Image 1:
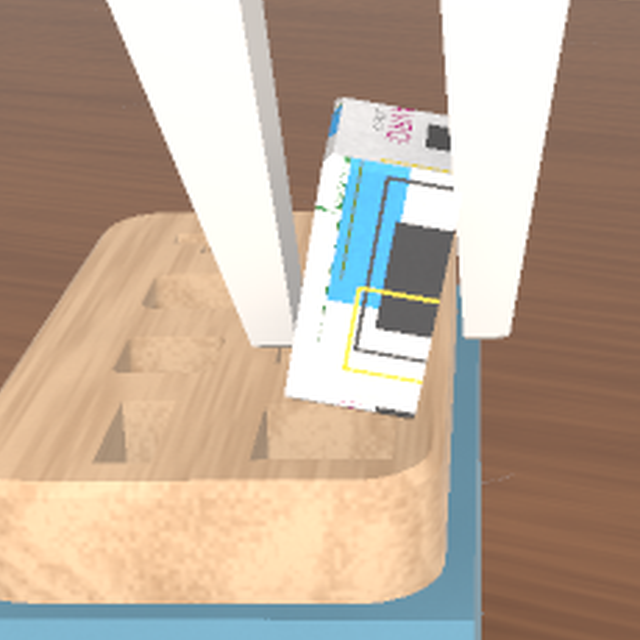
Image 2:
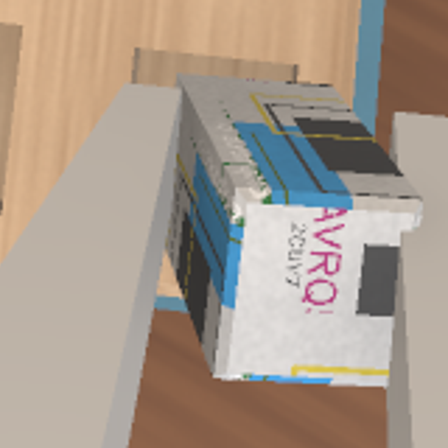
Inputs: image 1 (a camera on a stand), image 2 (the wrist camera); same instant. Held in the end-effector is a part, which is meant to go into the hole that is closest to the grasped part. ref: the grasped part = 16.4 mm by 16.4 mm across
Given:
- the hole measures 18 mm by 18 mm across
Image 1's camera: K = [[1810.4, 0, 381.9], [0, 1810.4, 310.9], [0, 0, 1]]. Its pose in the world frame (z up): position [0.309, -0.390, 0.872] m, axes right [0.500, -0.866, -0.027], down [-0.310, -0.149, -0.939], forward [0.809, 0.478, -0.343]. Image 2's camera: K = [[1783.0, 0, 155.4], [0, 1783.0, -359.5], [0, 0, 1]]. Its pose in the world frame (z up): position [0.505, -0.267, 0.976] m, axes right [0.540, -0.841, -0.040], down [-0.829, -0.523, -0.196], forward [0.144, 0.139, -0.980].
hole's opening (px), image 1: [326, 430]
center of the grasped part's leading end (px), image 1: [353, 375]
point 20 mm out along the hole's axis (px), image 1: [320, 285]
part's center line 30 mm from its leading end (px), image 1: [392, 173]
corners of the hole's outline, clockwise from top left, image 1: [266, 403], [398, 403], [392, 459], [249, 459]
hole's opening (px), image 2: [208, 141]
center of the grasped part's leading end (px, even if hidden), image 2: [243, 154]
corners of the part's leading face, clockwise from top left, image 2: [183, 80], [320, 90], [303, 227], [167, 218]
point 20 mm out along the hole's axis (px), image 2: [205, 157]
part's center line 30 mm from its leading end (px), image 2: [307, 269]
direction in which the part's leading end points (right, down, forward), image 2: [-0.14, -0.05, 0.99]
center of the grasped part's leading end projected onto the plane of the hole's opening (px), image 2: [243, 147]
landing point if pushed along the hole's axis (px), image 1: [355, 431]
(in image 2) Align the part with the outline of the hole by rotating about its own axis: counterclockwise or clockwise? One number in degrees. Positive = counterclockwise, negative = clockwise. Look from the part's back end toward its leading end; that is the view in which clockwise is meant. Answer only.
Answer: 0
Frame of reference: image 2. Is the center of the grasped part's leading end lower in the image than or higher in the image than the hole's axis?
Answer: lower
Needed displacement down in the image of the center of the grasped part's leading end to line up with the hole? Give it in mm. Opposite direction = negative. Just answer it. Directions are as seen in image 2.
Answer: -0.7
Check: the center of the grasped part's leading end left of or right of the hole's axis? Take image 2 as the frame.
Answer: right
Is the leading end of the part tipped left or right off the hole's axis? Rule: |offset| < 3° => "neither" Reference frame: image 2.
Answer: left
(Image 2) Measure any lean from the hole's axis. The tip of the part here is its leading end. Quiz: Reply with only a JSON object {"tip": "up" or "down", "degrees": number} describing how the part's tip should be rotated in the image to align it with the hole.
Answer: {"tip": "down", "degrees": 14}
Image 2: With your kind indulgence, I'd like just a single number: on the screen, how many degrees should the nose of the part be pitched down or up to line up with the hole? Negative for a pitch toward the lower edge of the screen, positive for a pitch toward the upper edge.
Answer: -14°
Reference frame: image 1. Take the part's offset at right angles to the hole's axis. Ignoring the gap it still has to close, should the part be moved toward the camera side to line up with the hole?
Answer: No
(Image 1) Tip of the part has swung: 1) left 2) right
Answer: 1
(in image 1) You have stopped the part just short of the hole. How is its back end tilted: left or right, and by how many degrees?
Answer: Right, 10°
